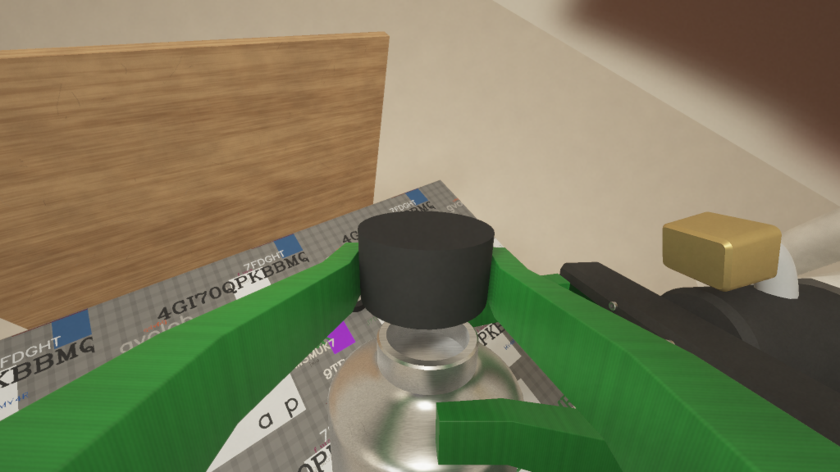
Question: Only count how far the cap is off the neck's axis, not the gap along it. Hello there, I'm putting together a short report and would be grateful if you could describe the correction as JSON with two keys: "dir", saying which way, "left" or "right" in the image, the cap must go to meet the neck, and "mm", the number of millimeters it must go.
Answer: {"dir": "right", "mm": 2}
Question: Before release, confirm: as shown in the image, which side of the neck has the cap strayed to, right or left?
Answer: Left
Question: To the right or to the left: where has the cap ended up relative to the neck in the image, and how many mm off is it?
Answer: To the left, 2 mm
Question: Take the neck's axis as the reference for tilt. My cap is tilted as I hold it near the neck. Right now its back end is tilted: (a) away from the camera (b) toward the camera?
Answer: b
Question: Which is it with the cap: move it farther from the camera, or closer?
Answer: Move it farther from the camera, 6 mm.
